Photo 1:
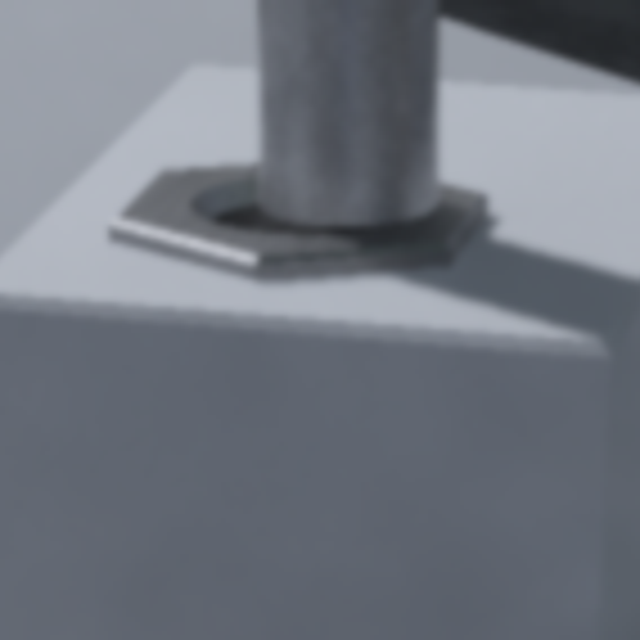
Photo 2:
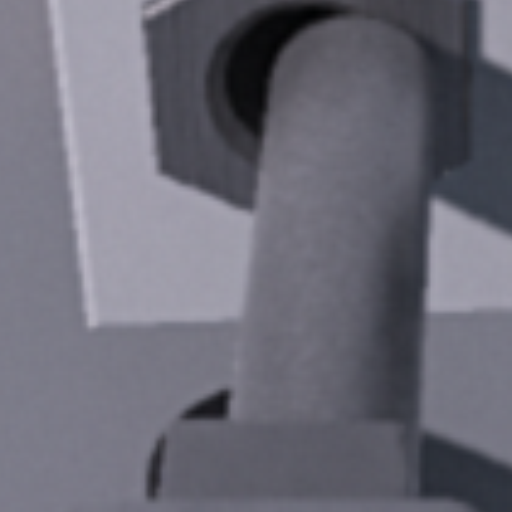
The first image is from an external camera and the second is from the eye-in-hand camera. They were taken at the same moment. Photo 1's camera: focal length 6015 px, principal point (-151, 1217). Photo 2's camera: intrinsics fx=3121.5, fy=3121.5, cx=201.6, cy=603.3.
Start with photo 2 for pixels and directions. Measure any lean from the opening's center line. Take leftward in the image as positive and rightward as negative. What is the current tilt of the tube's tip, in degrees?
-2.3°
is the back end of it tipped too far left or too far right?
left
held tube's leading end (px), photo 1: (349, 203)
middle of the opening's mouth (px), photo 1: (301, 205)
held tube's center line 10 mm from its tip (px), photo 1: (348, 45)
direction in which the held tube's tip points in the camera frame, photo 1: [0.04, 0.91, 0.41]
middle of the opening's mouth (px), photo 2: (308, 90)
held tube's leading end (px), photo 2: (353, 90)
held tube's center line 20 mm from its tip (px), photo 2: (339, 253)
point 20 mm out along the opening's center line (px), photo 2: (303, 253)
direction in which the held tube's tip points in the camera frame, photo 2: [0.08, -0.63, 0.77]
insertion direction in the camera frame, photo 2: [0.04, -0.64, 0.77]
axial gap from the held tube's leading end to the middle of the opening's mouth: 0.4 mm
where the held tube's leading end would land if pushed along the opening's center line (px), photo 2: (353, 88)
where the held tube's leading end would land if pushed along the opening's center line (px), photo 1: (349, 208)
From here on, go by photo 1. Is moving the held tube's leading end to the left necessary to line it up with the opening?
yes
